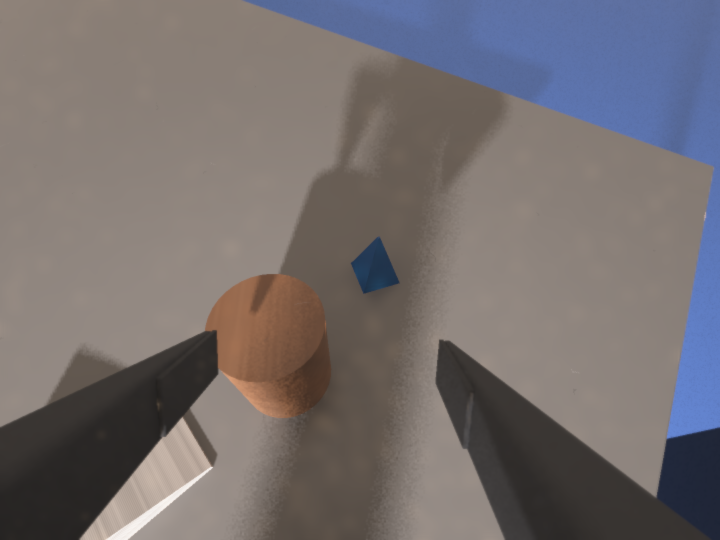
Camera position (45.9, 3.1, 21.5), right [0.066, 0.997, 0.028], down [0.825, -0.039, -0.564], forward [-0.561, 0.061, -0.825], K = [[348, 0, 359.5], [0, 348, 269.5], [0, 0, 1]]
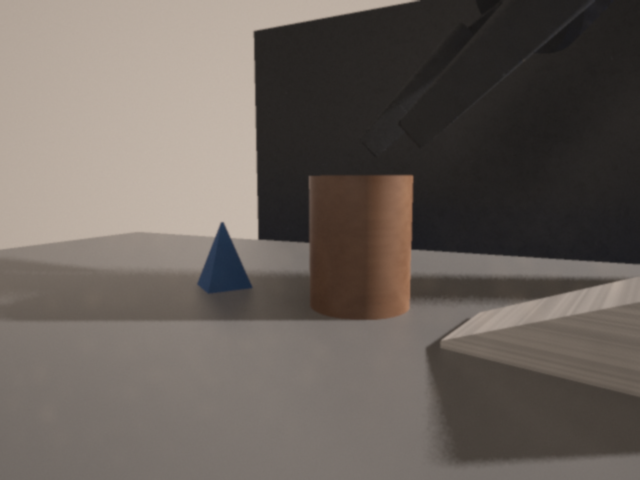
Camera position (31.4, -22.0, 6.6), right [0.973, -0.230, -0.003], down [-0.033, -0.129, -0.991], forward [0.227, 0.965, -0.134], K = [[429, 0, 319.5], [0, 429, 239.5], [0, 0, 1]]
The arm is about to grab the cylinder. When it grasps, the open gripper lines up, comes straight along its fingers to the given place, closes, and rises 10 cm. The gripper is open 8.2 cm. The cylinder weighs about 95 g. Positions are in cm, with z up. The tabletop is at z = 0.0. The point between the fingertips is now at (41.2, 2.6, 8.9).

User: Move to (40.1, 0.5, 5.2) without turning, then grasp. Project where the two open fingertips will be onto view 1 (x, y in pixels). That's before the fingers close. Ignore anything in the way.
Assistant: (202, 361) and (374, 368)

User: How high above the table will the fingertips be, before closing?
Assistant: 5.2 cm

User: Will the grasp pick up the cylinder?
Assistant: Yes

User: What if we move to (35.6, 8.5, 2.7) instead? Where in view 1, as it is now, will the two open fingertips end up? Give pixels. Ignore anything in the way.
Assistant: (361, 298) and (493, 303)

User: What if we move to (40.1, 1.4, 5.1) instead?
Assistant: (222, 360) and (393, 367)

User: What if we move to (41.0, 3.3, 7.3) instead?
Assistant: (249, 360) and (445, 368)

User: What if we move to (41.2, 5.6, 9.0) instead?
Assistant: (300, 347) and (516, 356)

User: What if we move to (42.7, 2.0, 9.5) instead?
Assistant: (188, 388) and (431, 398)

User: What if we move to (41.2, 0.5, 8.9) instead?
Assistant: (162, 355) and (383, 364)

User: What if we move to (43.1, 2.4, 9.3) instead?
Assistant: (201, 402) and (447, 412)
